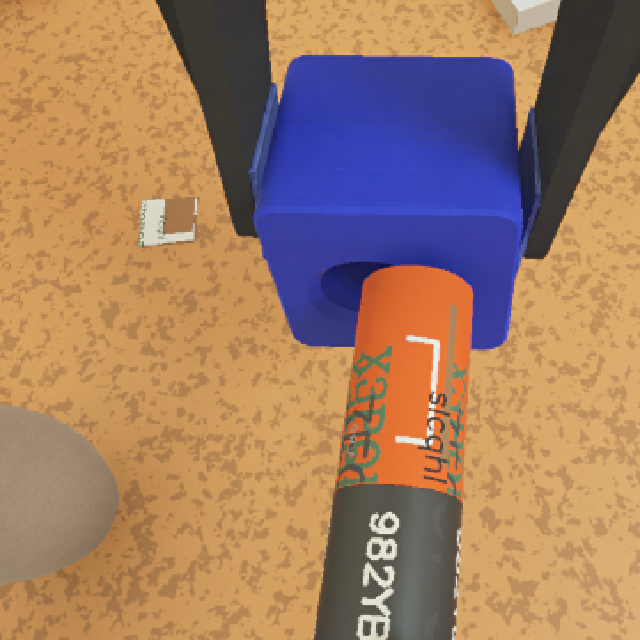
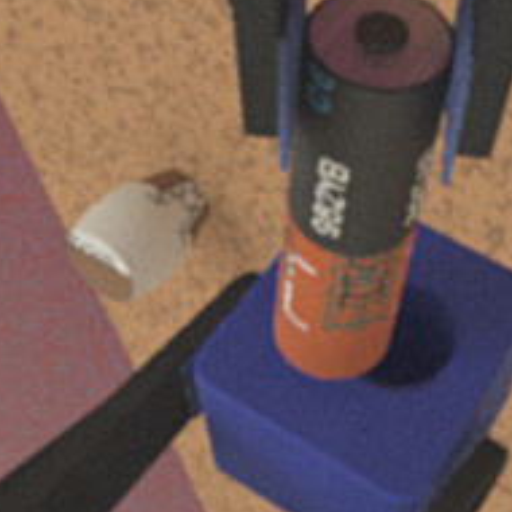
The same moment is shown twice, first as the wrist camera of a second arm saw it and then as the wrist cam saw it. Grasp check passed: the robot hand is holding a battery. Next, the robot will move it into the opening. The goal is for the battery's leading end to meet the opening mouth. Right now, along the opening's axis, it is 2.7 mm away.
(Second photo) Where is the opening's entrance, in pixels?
[401, 326]
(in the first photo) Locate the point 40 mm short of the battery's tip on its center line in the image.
[393, 551]
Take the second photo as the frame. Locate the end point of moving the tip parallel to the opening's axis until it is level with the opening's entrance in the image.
[332, 336]
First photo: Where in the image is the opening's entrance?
[372, 297]
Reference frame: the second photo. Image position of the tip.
[332, 328]
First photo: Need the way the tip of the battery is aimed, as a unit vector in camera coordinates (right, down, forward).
[0.07, -0.84, 0.54]
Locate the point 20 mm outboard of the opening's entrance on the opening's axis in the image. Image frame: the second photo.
[407, 262]
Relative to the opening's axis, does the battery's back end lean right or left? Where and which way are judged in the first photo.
left
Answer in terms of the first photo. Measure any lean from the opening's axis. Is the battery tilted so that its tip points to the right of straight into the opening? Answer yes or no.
yes
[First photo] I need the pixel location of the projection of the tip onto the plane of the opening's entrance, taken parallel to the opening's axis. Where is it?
[418, 276]
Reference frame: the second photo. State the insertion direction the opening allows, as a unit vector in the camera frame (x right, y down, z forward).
[-0.06, 0.63, 0.77]
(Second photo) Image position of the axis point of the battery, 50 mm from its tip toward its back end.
[367, 120]
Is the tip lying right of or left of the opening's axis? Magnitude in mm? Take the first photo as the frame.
right, 8 mm
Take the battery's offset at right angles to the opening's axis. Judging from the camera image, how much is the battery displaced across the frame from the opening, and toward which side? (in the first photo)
8 mm toward the right
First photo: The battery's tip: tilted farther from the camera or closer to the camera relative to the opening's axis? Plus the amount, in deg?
closer, 5°
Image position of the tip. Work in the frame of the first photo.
[418, 289]
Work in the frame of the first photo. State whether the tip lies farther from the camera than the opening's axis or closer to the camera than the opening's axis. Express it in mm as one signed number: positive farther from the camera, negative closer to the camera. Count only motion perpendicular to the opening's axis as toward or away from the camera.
-8
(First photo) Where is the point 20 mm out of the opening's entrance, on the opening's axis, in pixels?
[361, 405]
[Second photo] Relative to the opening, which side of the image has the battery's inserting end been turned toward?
Left
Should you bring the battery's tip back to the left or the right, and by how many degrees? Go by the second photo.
The right, 5°
